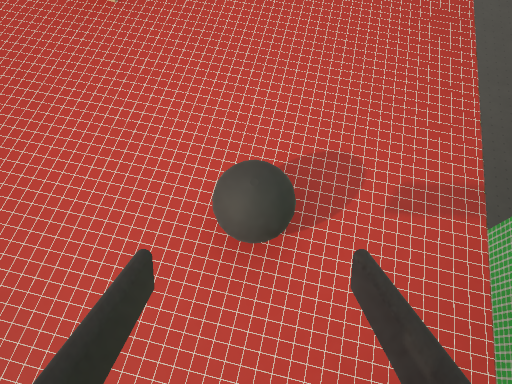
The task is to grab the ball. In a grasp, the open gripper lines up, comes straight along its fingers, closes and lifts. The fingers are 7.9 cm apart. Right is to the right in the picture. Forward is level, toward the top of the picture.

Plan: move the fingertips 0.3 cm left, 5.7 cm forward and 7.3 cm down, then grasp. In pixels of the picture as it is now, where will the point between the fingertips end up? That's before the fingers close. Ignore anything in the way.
[248, 210]

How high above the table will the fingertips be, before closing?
3.1 cm

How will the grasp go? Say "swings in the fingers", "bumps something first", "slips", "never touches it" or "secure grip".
secure grip

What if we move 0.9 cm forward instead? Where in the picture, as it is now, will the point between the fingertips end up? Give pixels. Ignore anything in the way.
[252, 247]

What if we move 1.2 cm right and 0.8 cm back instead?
[284, 290]

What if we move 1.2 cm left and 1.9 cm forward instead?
[225, 226]
